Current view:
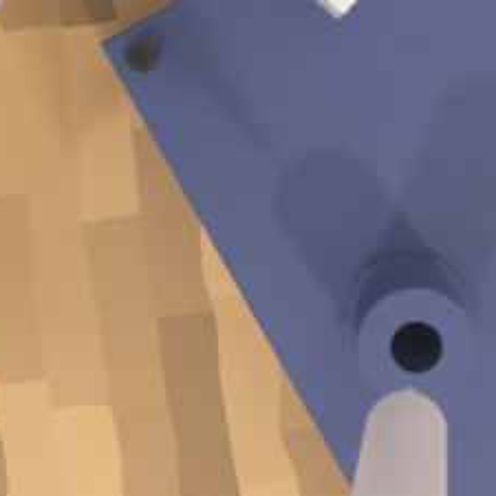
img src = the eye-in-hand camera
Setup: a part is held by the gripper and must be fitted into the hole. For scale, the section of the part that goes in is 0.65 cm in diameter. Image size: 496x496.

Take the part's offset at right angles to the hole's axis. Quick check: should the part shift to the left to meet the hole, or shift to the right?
It should shift to the right.
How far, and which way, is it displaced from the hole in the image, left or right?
2.4 mm left
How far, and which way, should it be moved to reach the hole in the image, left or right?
2.4 mm right
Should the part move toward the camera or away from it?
toward
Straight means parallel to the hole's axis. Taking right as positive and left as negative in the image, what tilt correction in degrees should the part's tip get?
-5°
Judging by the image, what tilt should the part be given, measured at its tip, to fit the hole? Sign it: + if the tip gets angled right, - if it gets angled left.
-5°
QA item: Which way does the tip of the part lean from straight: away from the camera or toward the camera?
The tip leans 2° away from the camera.
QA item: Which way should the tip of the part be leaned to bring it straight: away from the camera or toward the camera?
The tip should be leaned 2° toward the camera.
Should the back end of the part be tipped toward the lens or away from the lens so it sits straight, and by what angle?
Away from the lens, 2°
